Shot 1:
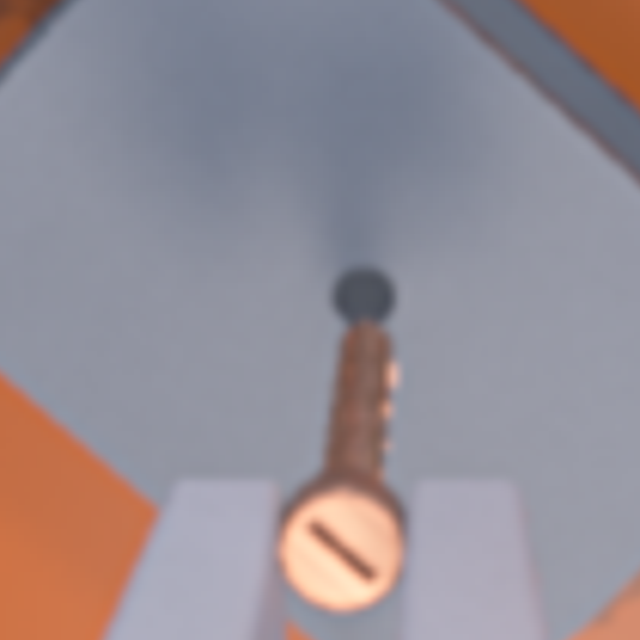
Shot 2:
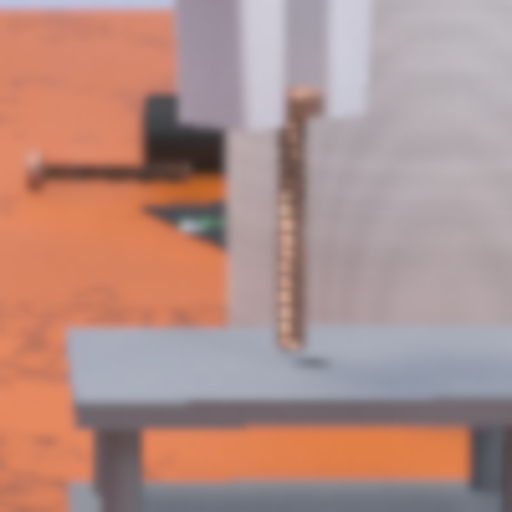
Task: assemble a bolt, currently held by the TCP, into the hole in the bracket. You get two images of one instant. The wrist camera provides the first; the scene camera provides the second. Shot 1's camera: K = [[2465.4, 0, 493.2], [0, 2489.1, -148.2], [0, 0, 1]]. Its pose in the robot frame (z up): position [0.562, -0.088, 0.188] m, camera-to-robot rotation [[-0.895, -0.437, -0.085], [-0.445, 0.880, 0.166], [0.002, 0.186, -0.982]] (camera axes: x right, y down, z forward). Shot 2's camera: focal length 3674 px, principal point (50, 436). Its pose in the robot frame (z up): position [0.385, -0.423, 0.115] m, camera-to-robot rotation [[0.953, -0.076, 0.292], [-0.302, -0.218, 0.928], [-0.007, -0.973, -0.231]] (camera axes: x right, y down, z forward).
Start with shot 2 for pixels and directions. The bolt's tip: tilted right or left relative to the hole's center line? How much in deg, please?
0 degrees
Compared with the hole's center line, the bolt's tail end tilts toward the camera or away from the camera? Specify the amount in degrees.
0 degrees
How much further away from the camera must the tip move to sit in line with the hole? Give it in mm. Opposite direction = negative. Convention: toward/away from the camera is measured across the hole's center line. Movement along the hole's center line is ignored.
-1.9
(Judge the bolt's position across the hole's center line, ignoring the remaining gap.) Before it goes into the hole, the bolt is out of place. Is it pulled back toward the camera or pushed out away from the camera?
Pushed out
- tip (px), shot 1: (366, 348)
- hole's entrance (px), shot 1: (364, 297)
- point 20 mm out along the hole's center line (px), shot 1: (348, 414)
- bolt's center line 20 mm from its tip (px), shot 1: (352, 472)
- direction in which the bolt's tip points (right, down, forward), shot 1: [-0.01, -0.19, 0.98]
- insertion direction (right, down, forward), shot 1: [0.00, -0.19, 0.98]
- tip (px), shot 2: (290, 347)
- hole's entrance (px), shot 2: (311, 363)
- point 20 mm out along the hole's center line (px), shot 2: (313, 195)
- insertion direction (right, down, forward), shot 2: [0.01, 0.97, 0.23]
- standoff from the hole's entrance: 1.5 mm
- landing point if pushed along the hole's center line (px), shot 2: (290, 359)
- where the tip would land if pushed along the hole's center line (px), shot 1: (367, 340)
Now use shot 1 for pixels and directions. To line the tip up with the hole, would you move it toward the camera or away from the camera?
toward
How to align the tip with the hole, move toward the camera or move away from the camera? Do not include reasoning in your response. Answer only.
toward
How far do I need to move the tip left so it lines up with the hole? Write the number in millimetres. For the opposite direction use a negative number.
+0.6
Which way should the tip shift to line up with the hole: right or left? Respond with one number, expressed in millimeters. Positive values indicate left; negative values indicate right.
+0.6
